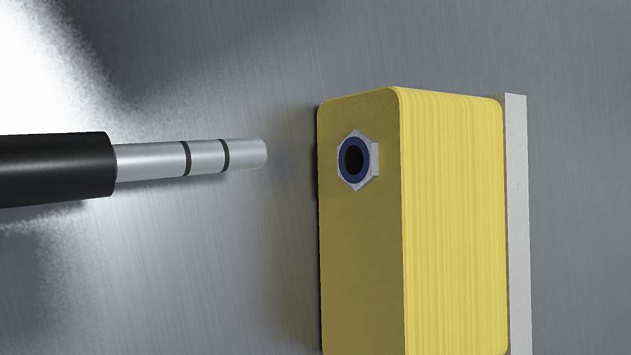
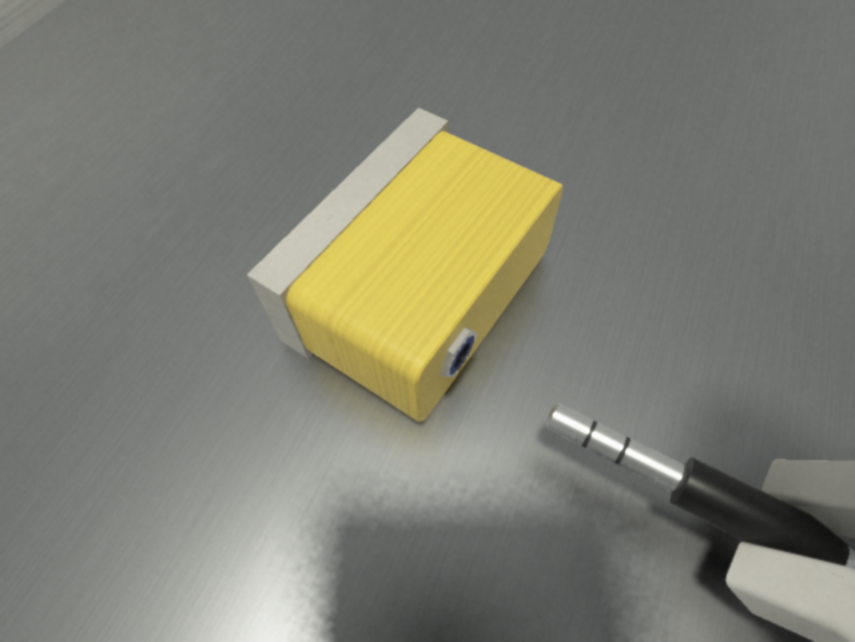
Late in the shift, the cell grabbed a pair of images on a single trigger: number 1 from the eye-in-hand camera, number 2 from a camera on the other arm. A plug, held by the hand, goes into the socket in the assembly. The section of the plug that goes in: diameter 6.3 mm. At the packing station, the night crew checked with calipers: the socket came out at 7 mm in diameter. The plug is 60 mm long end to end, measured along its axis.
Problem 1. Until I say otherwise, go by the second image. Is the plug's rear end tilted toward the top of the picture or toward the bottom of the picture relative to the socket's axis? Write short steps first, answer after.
Leading end at (549,414)
50 mm back along its center line: (781,530)
If it were straight, that would be at (774,547)
The difference has a component of 18.6 px toward the top of the picture
At about 5.03 px/mm, that's 18.6 / 5.03 = 3.7 mm
Its rear end leans asin(3.7 / 50) = 4° that way, so its leading end points toward the bottom of the picture
Answer: up
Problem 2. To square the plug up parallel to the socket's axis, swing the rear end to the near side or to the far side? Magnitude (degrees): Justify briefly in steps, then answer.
Leading end at (549,414)
50 mm back along its center line: (781,530)
If it were straight, that would be at (774,547)
The difference has a component of 0.8 px to the far side
At about 2.07 px/mm, that's 0.8 / 2.07 = 0.4 mm
Its rear end leans asin(0.4 / 50) = 0° that way
Answer: 0 deg
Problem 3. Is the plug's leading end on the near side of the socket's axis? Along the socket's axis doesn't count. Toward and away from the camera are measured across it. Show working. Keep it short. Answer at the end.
The second image: leading end at (549,414), socket at (462,355)
The first image: leading end at (262,152), socket at (353,160)
Let g be the gap along the axis, d the offset away from the second image's camera, and s the offset downward in the second image
s ≈ 1.4 mm
In the second image it looks 23.6 mm out along the axis: 0.98 g + 0.22 d = 23.6
In the first image it looks -1.6 mm across the axis (down is positive): 0.44 d - 0.9 s = -1.6
Solving: g = 24.3 mm, d = -0.8 mm
Answer: yes
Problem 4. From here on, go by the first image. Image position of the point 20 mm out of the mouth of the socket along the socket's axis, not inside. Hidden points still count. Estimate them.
(280,160)
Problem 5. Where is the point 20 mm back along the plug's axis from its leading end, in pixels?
(165,159)
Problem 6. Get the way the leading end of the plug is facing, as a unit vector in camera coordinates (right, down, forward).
[0.79, -0.09, 0.61]
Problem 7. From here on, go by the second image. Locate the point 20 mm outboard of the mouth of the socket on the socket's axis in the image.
(535,398)
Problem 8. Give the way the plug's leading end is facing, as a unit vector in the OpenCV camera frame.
[-0.86, -0.41, 0.29]
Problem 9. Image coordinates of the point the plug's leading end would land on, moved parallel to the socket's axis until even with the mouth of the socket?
(458,360)
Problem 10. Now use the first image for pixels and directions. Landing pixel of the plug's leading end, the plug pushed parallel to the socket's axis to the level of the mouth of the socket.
(353,153)
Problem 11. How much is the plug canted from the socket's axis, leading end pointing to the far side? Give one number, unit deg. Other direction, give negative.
2
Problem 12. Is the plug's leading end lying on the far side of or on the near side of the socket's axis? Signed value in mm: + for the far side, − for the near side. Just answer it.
0.0
